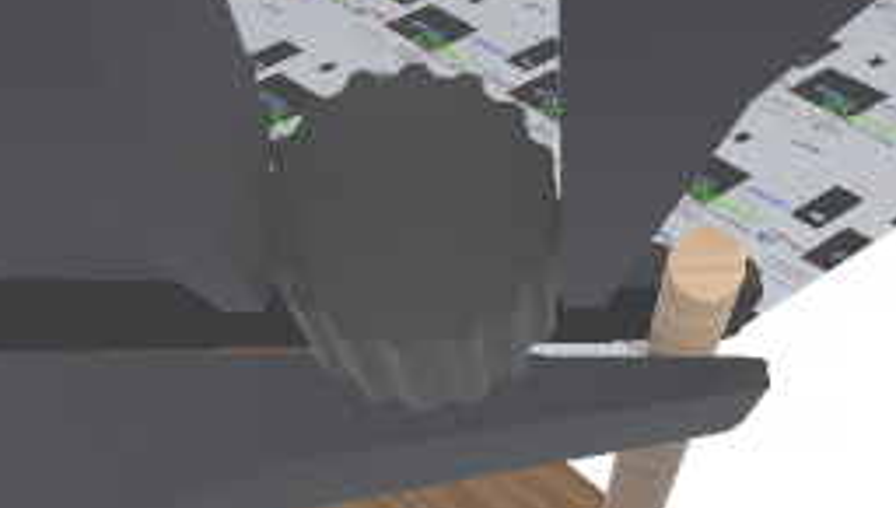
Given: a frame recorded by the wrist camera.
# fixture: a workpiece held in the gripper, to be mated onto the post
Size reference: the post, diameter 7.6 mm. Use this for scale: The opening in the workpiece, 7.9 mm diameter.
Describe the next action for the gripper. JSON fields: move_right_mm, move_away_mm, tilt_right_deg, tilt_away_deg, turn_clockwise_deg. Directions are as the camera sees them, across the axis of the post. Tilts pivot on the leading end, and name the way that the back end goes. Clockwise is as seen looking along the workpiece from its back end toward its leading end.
{"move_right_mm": 26.2, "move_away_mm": 4.6, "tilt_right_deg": 2, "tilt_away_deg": 2, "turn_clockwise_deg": 0}
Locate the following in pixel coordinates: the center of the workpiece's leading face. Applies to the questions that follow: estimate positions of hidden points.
(428, 280)
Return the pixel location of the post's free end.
(707, 263)
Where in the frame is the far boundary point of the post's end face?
(709, 226)
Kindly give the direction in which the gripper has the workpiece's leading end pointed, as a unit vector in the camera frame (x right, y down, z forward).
[-0.05, 0.23, 0.97]
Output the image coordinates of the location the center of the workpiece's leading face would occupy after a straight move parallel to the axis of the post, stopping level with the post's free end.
(428, 283)
